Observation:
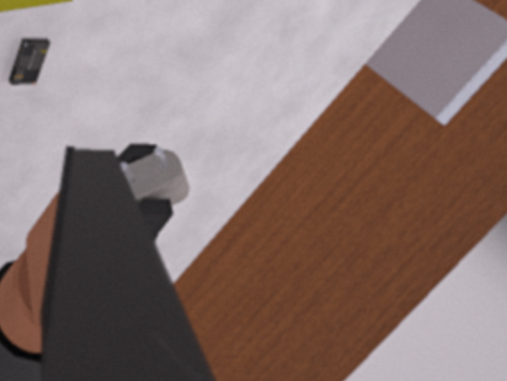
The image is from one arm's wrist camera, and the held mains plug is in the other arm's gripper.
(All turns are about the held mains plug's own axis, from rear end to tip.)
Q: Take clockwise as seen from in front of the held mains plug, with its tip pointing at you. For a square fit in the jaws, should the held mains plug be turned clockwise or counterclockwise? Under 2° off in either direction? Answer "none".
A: clockwise

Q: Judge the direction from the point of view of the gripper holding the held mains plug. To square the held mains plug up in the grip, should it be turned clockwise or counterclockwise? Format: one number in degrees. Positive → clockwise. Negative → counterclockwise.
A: -10
